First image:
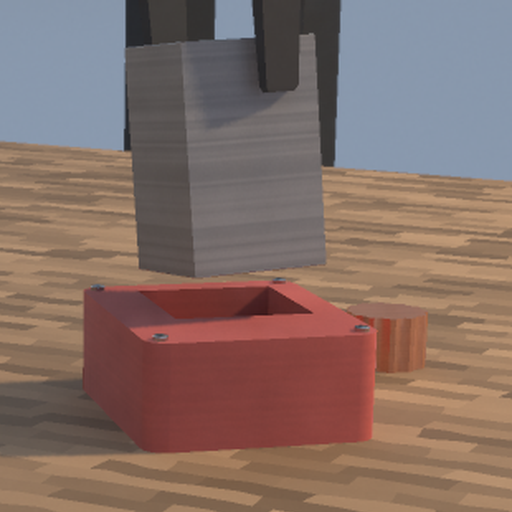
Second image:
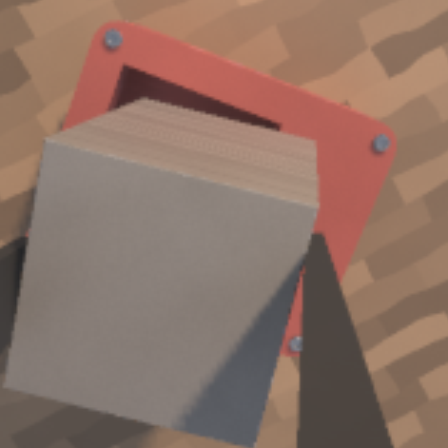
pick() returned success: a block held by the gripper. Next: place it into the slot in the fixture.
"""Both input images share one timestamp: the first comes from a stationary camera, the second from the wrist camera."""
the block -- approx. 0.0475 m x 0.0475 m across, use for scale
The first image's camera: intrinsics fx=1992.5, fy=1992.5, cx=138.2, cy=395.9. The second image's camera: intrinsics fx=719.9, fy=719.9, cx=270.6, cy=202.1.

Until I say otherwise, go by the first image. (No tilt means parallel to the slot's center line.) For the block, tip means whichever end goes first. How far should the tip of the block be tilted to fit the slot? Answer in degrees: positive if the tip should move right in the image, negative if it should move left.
-5°
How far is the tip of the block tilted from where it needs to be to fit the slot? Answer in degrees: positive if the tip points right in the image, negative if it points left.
+5°
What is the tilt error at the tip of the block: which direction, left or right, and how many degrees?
Right, 5°
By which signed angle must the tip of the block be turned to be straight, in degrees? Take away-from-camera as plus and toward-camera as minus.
+5°
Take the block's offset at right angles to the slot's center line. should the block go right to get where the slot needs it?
no
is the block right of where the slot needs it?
yes
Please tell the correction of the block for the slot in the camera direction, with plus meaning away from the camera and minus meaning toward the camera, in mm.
+11.9 mm
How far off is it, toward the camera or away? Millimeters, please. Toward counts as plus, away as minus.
+11.9 mm
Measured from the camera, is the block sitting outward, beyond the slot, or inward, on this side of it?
Inward
